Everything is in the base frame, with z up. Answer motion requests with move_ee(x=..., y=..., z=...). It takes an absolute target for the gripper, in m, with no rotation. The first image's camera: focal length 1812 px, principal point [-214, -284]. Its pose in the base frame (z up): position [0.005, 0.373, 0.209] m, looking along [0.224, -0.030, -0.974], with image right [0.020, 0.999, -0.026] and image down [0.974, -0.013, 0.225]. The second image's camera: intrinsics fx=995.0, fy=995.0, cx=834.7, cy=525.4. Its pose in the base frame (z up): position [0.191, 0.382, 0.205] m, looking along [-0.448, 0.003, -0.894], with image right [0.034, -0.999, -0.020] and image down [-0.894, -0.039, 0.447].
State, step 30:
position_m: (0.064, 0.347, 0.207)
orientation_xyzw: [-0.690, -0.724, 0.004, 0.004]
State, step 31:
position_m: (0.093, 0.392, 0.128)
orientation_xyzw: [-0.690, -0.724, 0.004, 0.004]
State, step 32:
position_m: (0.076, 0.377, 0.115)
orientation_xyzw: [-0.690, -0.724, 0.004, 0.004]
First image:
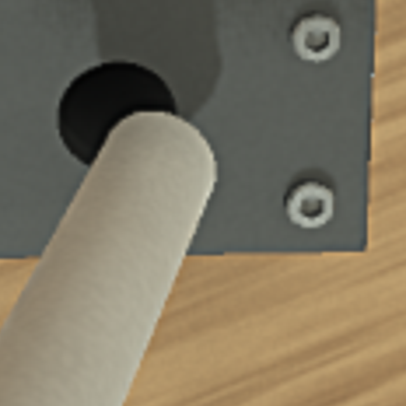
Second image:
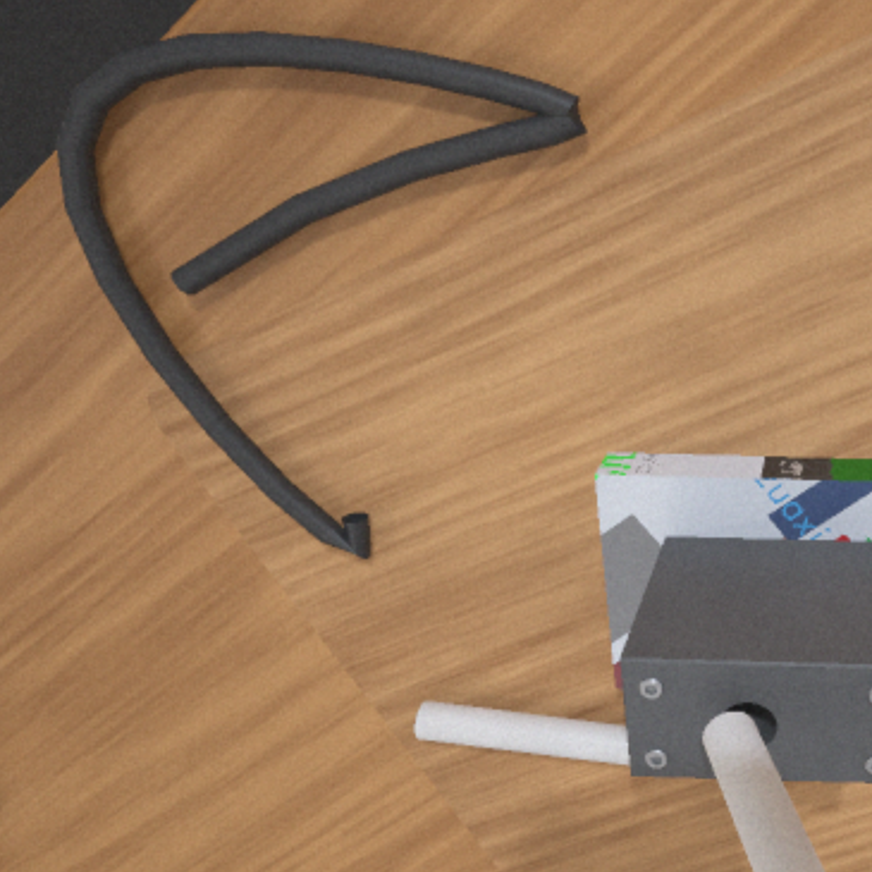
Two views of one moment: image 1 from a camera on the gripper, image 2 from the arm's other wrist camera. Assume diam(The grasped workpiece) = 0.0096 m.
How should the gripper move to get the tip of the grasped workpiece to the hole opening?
move_ee(x=0.074, y=0.374, z=0.110)

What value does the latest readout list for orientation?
[-0.690, -0.724, 0.004, 0.004]

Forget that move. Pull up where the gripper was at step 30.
(0.064, 0.347, 0.207)
